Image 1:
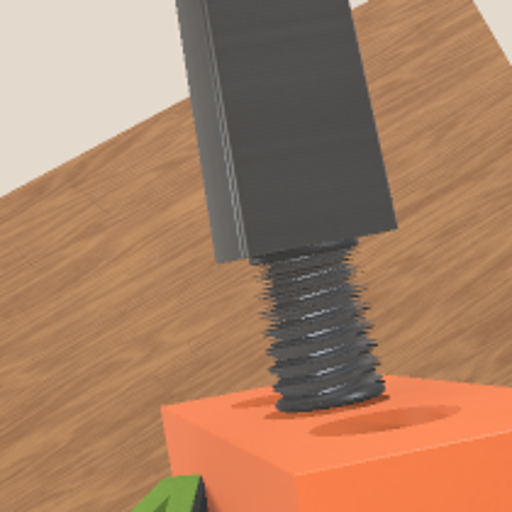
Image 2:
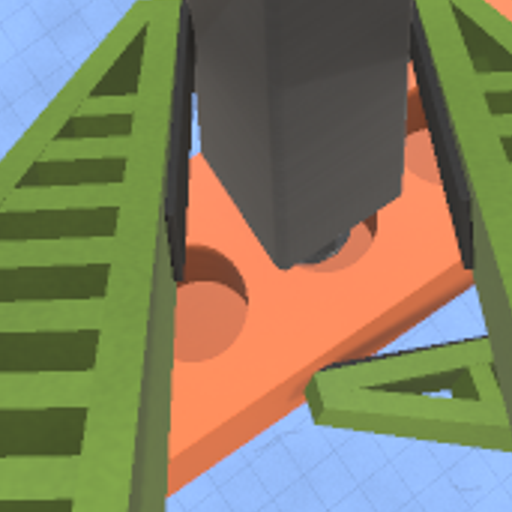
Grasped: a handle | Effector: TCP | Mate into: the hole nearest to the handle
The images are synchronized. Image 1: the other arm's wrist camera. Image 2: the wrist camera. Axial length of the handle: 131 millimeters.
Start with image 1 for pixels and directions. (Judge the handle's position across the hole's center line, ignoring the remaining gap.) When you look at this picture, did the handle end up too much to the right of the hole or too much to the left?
right
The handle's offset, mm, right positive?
1 mm
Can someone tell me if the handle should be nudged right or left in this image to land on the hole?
It should be nudged left.
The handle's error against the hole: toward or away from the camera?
Away
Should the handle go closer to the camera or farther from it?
Closer
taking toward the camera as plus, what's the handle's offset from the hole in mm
-3 mm
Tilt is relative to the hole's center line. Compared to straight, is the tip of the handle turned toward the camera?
No
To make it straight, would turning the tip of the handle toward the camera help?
Yes
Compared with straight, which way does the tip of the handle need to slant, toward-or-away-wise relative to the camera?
Toward the camera
